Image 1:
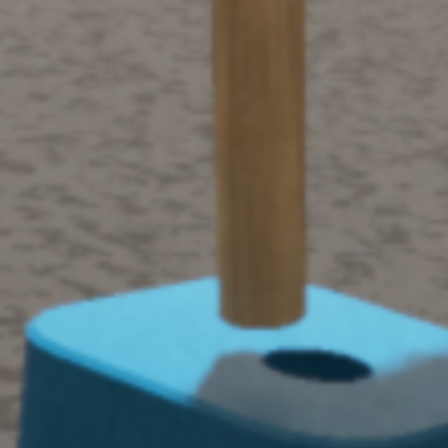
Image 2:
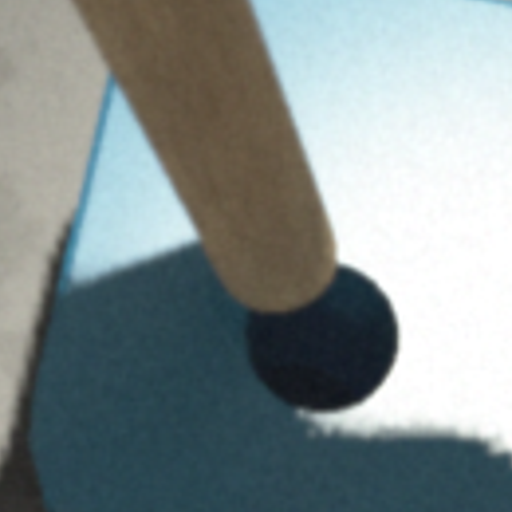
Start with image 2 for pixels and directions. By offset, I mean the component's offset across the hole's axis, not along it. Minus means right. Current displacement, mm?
3.5 mm
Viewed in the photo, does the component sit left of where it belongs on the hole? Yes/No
Yes
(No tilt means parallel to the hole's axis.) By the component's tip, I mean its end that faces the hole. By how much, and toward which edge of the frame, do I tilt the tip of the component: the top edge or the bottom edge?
2° toward the top edge
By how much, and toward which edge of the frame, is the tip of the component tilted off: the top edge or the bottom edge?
2° toward the bottom edge
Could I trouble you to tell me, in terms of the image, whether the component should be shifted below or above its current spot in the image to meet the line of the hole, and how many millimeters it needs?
Below, 4.9 mm
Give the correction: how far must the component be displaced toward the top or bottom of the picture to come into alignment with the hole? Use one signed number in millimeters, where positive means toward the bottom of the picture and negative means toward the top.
+4.9 mm
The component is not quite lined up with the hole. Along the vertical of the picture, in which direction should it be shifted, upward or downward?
Downward
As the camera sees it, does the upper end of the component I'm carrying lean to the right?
No
